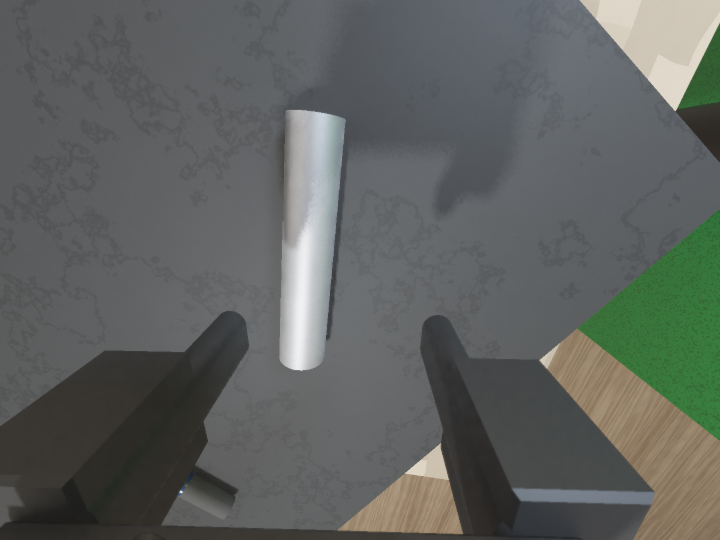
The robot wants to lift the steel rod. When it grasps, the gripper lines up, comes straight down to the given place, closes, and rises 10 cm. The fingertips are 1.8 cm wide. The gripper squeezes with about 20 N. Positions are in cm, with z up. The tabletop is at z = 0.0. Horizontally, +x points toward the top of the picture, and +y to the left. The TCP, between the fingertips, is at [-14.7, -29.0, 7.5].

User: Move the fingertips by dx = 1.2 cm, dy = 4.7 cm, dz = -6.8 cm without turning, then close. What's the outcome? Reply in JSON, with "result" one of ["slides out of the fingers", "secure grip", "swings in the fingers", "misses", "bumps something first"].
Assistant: {"result": "bumps something first"}
